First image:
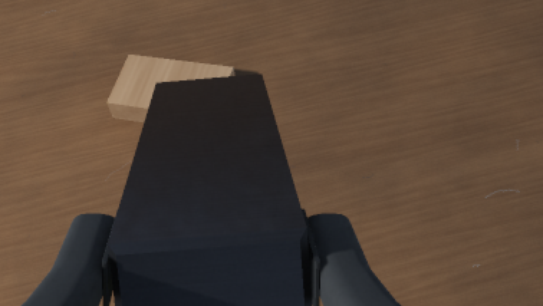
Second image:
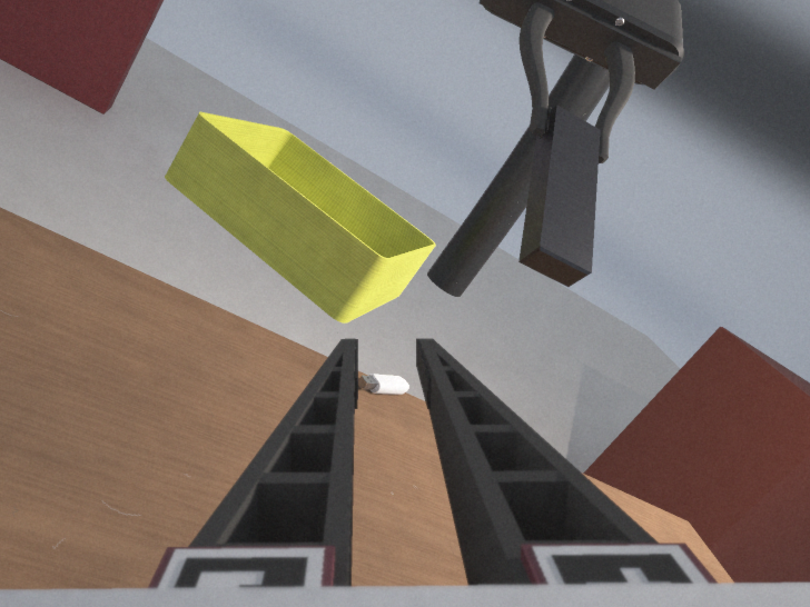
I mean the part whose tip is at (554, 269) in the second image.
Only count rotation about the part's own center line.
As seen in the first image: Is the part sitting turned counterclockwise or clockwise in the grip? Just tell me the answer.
counterclockwise
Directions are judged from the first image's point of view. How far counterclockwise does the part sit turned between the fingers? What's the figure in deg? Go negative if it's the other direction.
5
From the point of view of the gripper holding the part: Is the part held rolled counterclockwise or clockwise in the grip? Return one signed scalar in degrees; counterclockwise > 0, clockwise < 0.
5
